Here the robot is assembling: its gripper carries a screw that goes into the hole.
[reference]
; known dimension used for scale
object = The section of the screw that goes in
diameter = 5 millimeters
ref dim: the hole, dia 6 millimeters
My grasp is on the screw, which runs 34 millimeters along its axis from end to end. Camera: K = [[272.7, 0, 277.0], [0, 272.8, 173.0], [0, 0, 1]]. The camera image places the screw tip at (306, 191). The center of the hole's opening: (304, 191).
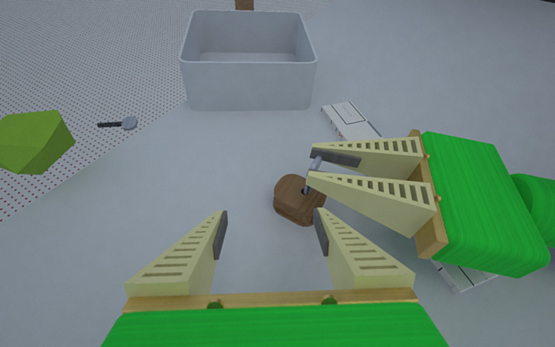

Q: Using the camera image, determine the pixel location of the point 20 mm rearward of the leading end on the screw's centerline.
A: (312, 174)

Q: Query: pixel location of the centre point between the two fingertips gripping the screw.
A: (309, 162)

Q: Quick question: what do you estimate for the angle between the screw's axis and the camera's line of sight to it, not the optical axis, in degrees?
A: 39

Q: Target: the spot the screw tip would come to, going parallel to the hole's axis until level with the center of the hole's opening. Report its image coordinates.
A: (306, 192)

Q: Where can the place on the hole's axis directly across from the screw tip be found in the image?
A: (305, 191)

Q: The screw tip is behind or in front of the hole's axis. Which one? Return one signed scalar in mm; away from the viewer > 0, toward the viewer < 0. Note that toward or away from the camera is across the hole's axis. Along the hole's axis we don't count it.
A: 0

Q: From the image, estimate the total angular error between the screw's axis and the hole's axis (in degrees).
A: 3

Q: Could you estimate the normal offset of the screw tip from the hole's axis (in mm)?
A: 1
